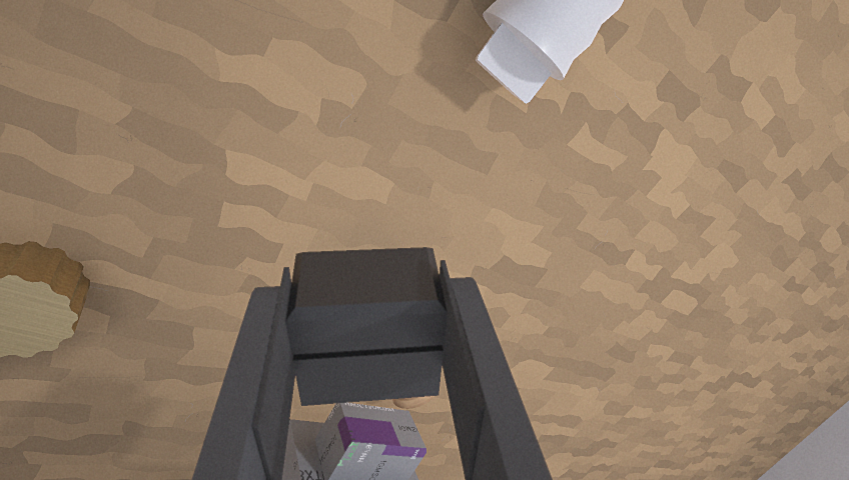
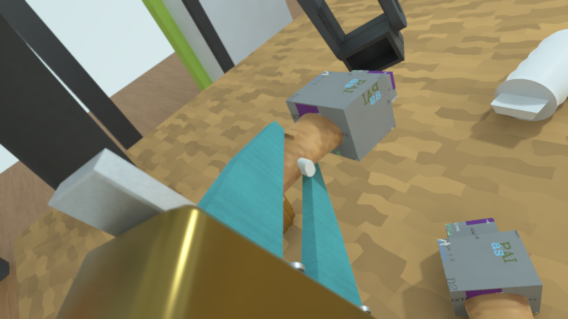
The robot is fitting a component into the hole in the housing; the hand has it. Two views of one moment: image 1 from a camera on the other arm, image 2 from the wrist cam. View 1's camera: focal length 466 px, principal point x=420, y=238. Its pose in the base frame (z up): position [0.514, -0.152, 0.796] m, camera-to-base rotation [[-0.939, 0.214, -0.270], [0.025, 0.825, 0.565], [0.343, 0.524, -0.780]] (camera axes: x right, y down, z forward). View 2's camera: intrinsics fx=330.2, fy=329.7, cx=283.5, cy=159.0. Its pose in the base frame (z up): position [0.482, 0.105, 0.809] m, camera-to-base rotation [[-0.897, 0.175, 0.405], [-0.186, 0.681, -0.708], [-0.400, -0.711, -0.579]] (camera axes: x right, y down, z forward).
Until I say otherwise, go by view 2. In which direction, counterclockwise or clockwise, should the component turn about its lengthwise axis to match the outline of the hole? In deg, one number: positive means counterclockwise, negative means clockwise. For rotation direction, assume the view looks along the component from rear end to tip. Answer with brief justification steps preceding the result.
Across its tip, its midline runs from x=372, y=70 to x=378, y=94
Matched to the hole, that would run from x=370, y=71 to x=380, y=94
So it's rolled about 13° clockwise
So: 13
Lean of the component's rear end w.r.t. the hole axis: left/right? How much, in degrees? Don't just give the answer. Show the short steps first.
Tip at x=375, y=82
50 mm back along its center line: x=307, y=141
If it were straight, that would be at x=372, y=156
The difference has a component of 66.8 px left
At about 2.45 px/mm, that's 66.8 / 2.45 = 27.3 mm
Its rear end leans asin(27.3 / 50) = 33° that way, so its tip points right
So: 33° left
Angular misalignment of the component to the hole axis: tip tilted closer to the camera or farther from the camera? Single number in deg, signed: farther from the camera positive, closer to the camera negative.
-1
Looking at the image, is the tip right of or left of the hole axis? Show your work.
Tip at x=375, y=82, hole at x=371, y=58
Gap along the axis ≈ 24.9 mm
Pushed straight in, it lands at x=376, y=56
Its miss has a component of 4.7 px right
Scale that way ≈ 1.91 px/mm
Offset = 4.7 / 1.91 = 2.5 mm
So: right
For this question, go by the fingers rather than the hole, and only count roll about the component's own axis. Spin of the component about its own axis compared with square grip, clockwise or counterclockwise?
clockwise
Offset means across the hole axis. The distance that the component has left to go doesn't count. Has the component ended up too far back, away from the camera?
No
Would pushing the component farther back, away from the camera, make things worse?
No
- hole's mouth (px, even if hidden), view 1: x=369, y=363
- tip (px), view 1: x=383, y=425
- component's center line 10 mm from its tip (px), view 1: x=365, y=453
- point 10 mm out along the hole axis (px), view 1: x=370, y=390
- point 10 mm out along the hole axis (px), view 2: x=371, y=68
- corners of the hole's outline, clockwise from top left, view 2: x=345, y=58, x=386, y=36, x=399, y=58, x=358, y=78
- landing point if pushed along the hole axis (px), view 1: x=382, y=363
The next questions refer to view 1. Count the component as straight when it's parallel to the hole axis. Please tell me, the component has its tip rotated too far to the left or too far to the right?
Too far to the right.
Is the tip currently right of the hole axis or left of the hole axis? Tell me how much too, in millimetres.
2.9 mm right
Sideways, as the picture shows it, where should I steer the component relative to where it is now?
Further left
